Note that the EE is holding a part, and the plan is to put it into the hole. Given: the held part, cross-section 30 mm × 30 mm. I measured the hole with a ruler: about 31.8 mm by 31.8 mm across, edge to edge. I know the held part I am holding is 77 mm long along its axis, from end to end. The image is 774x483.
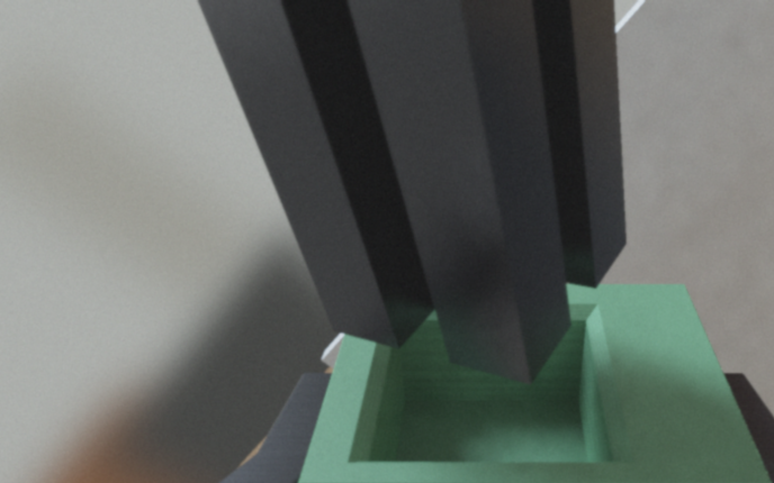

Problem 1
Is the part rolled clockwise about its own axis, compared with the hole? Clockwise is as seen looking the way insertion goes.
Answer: Yes
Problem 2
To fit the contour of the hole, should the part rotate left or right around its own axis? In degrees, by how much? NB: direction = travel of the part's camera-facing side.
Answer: 30° right
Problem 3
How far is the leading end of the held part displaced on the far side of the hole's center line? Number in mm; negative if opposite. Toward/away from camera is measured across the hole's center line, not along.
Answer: 2
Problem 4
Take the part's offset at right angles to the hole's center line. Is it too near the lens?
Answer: No
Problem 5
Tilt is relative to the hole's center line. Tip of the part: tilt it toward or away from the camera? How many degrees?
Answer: Toward, 3°
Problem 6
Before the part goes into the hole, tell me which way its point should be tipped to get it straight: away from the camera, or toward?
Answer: Toward
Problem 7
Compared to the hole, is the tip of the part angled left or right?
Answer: Right.
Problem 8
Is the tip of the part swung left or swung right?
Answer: It's swung right.
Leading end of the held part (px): (483,286)
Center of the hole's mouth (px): (491,371)
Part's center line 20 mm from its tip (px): (454,152)
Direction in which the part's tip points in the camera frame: [0.17, 0.77, 0.62]
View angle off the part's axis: 55°
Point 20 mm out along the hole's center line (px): (491,252)
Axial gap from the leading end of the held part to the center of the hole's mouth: 13 mm
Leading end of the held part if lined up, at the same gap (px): (491,295)
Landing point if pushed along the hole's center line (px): (484,361)
